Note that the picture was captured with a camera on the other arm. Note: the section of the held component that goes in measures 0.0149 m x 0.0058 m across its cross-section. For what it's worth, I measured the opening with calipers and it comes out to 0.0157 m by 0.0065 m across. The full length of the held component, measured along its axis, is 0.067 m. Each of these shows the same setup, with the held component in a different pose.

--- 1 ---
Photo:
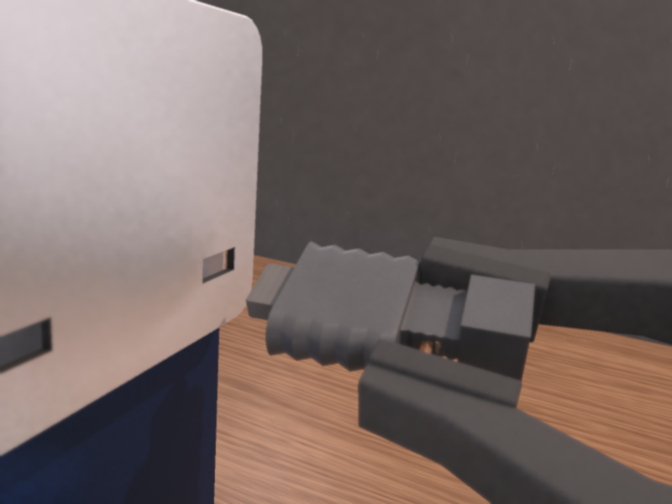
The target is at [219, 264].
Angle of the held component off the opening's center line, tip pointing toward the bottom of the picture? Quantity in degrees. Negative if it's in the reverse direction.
1
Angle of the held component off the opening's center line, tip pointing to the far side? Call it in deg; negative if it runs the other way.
-4
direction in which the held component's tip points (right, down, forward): [-0.95, -0.14, 0.26]
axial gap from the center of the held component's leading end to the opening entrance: 12 mm

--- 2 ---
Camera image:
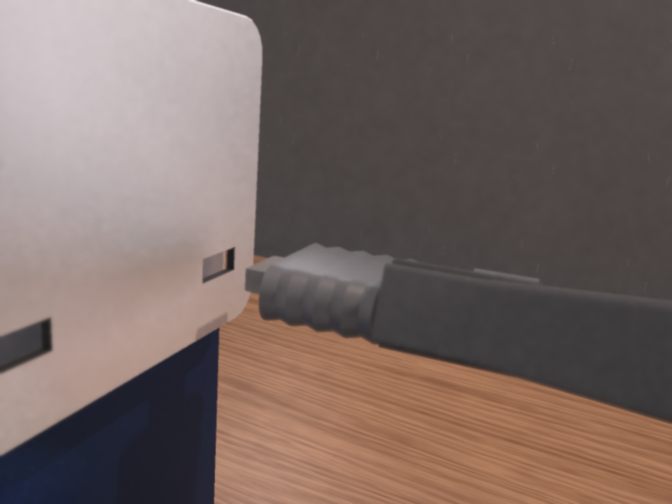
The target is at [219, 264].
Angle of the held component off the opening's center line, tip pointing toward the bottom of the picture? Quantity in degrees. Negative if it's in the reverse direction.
0
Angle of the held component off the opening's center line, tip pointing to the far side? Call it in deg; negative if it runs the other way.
0
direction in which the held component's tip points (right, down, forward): [-0.93, -0.16, 0.33]
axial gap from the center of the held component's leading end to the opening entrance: 12 mm

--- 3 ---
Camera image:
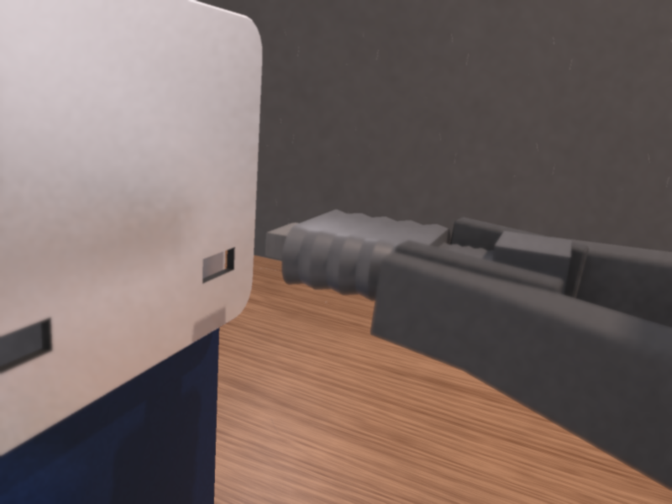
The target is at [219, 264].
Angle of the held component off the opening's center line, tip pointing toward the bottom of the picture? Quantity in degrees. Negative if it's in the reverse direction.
0
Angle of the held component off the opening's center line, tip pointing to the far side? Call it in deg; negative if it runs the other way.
0
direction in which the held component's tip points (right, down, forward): [-0.93, -0.16, 0.34]
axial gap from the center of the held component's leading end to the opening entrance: 17 mm

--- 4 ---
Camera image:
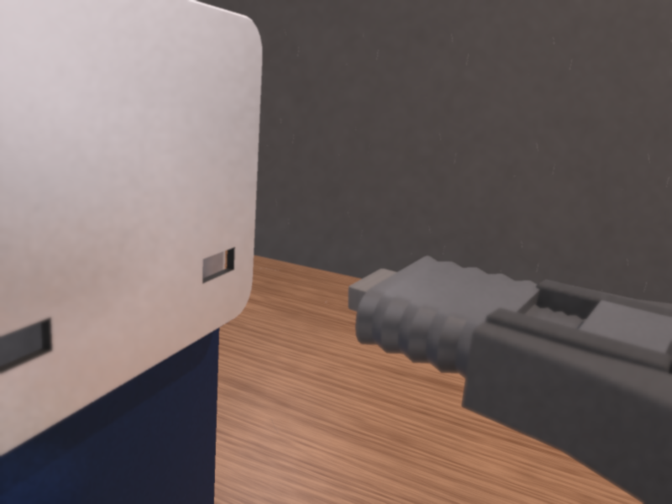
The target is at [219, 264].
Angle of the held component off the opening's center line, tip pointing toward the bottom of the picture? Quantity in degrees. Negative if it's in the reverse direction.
-5
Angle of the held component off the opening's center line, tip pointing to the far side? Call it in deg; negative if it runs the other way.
14
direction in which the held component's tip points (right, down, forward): [-0.81, -0.21, 0.55]
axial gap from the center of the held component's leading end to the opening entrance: 39 mm

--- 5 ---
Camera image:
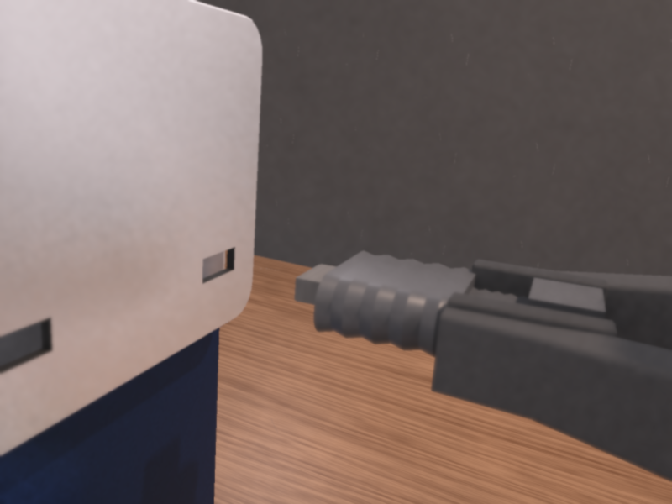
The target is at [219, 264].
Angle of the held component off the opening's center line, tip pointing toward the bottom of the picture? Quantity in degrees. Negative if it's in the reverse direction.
0
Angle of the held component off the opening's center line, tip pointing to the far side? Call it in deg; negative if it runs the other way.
0
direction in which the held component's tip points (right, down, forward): [-0.93, -0.16, 0.33]
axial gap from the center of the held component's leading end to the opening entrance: 25 mm

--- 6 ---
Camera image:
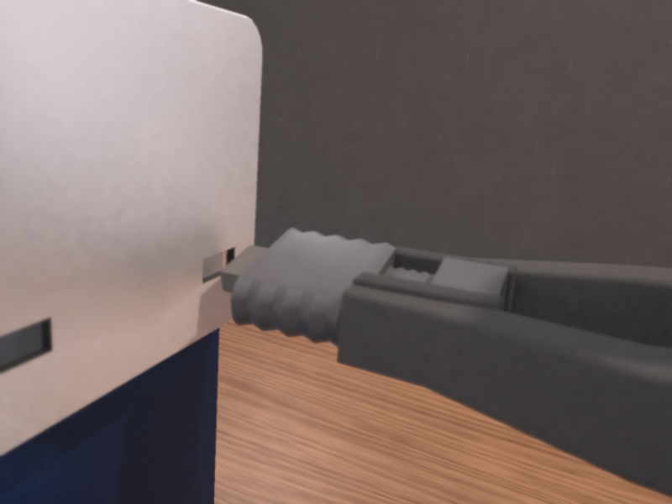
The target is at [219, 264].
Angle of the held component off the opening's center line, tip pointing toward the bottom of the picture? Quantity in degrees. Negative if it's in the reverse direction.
0
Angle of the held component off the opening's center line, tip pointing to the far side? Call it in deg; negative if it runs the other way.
1
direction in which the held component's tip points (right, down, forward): [-0.92, -0.16, 0.36]
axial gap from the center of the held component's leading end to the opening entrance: 5 mm

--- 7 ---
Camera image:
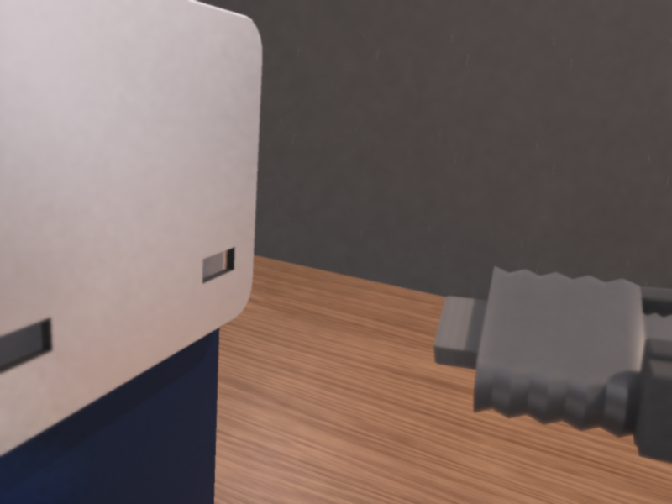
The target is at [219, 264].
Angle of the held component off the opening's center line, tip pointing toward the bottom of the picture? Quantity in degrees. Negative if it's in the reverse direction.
4
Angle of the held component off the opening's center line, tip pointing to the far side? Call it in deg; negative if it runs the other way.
0
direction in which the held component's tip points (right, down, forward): [-0.94, -0.09, 0.32]
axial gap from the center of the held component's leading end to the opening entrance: 61 mm

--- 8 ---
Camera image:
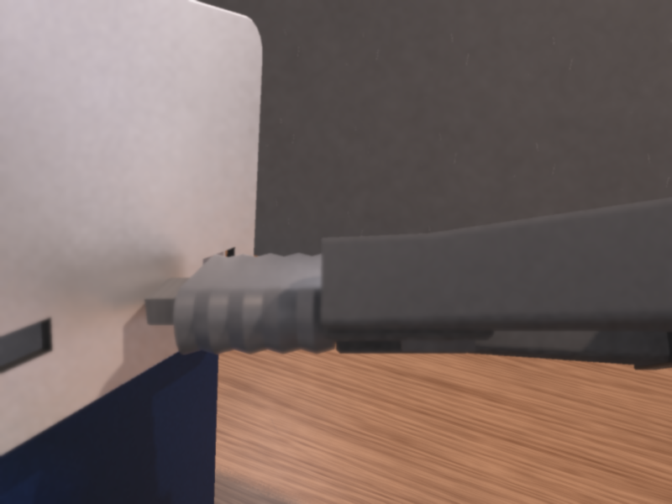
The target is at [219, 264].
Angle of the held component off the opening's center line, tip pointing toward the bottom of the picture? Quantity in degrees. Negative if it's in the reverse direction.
12
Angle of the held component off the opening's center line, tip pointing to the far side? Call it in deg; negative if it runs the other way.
-14
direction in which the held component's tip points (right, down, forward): [-1.00, 0.02, 0.08]
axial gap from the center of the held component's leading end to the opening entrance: 3 mm
